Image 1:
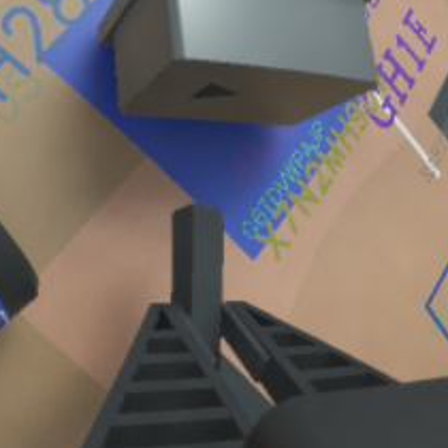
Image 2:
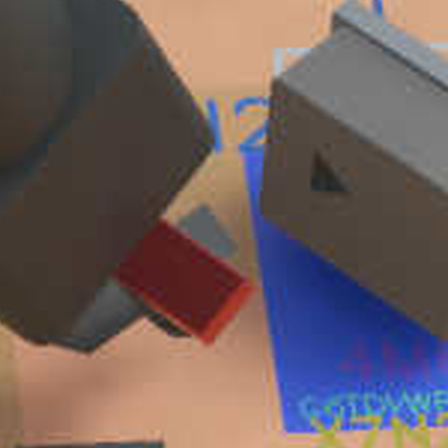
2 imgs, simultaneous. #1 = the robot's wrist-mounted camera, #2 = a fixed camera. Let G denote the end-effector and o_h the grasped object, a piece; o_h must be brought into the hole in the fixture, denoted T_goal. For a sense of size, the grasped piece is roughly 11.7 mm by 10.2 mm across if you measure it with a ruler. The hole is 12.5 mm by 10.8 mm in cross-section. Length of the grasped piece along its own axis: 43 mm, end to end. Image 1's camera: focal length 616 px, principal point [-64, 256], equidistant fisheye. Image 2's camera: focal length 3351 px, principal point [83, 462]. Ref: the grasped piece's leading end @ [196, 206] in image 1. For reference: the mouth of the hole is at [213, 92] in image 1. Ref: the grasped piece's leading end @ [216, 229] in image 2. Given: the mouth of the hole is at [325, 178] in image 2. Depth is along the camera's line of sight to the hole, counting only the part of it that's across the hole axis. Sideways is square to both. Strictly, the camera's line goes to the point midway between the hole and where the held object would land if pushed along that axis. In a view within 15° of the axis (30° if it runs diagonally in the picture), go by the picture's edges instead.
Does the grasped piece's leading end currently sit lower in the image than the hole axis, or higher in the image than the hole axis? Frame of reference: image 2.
higher
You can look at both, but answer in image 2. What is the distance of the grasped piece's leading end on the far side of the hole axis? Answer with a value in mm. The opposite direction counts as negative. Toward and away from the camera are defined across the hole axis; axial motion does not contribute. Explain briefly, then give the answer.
Image 2: tip at [216, 229], hole at [325, 178]
Image 1: tip at [196, 206], hole at [213, 92]
Let g be the gap along the axis, d the offset away from image 2's camera, and s the offset downward in image 2
s ≈ -5.7 mm
In image 2 it looks 23.5 mm out along the axis: 0.83 g + 0.56 d = 23.5
In image 1 it looks -5.7 mm across the axis (right is positive): -0.82 d + 0.57 s = -5.7
Solving: g = 26.3 mm, d = 3.0 mm
Answer: 3.0
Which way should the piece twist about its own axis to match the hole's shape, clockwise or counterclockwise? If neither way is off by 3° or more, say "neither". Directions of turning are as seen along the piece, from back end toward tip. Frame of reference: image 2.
neither
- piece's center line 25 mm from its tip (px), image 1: [194, 323]
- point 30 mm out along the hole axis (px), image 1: [222, 224]
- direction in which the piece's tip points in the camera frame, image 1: [0.04, -1.00, 0.07]
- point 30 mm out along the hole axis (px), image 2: [228, 256]
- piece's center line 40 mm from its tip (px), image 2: [75, 328]
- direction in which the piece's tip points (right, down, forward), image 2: [0.71, -0.52, 0.47]
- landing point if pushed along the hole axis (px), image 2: [301, 161]
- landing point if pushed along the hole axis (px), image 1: [188, 90]
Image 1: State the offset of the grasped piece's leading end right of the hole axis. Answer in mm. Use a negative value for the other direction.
-5.8
